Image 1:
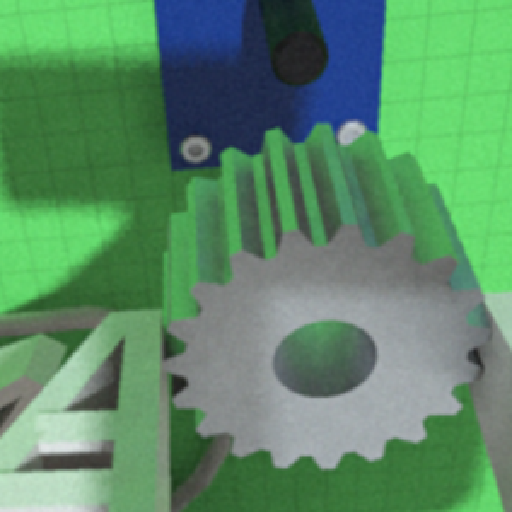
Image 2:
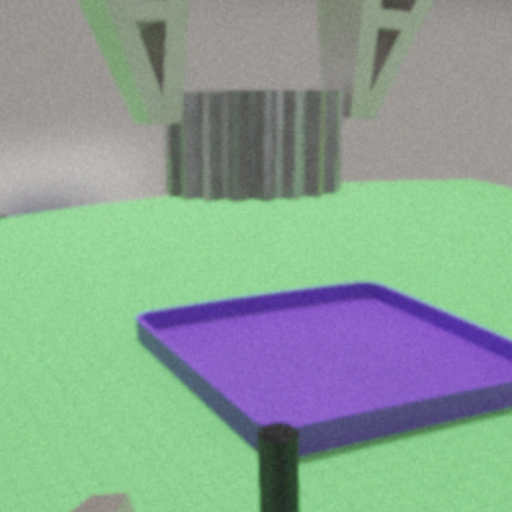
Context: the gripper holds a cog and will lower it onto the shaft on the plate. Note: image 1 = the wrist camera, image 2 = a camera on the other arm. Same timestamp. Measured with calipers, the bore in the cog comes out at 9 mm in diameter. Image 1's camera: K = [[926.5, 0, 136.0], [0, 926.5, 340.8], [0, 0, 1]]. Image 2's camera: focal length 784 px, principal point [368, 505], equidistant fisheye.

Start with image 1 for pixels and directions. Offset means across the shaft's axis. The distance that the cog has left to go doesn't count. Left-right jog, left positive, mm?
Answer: -4 mm
